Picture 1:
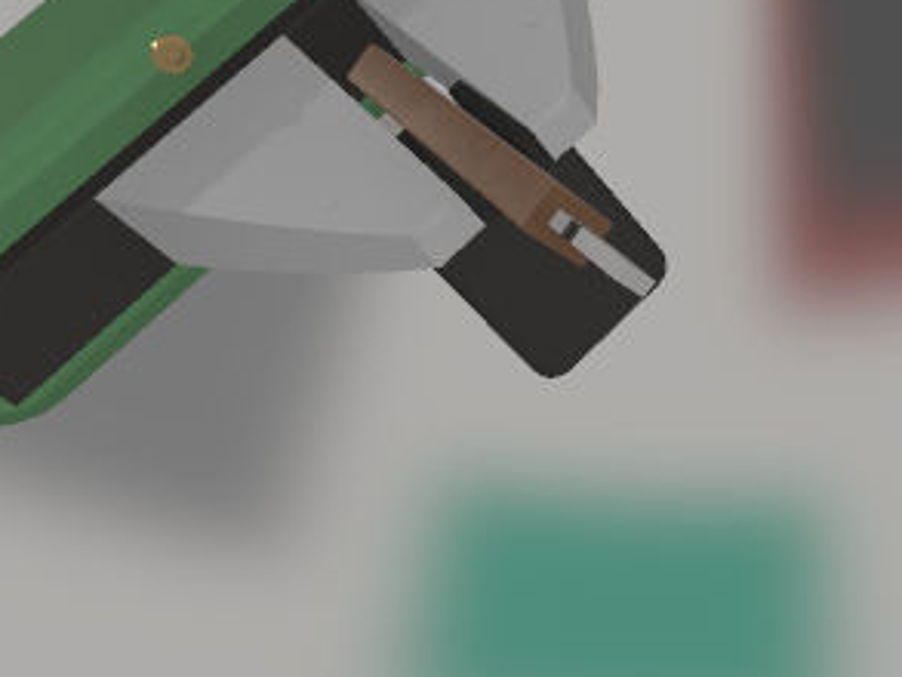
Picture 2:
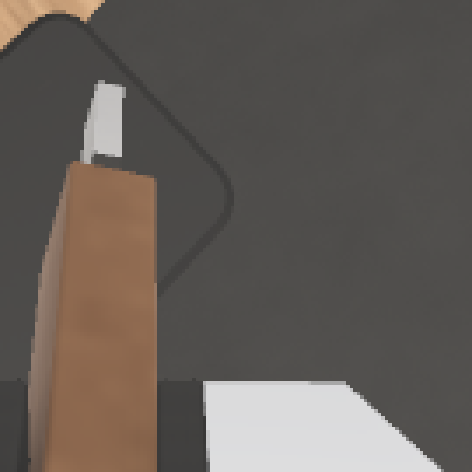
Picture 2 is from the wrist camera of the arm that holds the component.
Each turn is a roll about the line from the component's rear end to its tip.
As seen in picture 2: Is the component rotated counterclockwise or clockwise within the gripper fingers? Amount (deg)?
Clockwise, 14°
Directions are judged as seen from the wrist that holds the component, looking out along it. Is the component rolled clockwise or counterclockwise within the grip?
Clockwise
